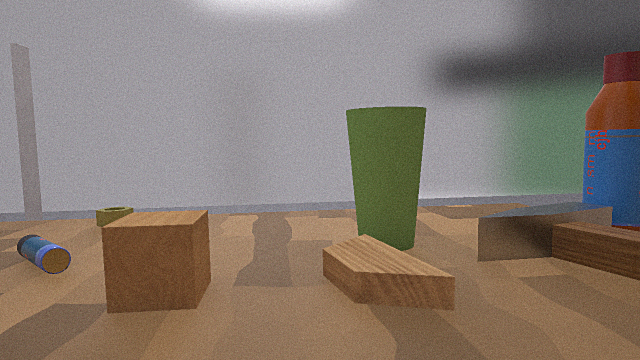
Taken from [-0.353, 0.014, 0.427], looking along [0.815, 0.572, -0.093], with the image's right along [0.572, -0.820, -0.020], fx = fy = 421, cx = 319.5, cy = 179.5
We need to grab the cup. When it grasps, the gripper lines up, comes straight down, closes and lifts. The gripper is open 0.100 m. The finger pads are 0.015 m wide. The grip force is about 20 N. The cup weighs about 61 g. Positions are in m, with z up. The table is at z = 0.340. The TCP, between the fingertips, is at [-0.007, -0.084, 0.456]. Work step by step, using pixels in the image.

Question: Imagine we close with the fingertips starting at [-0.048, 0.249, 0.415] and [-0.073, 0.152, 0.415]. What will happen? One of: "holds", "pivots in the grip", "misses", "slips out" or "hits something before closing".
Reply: Open fingertips: [300, 154] and [384, 155]
Their height above the table: 0.075 m
Way in: a finger hits the cup at [388, 107].
Answer: hits something before closing
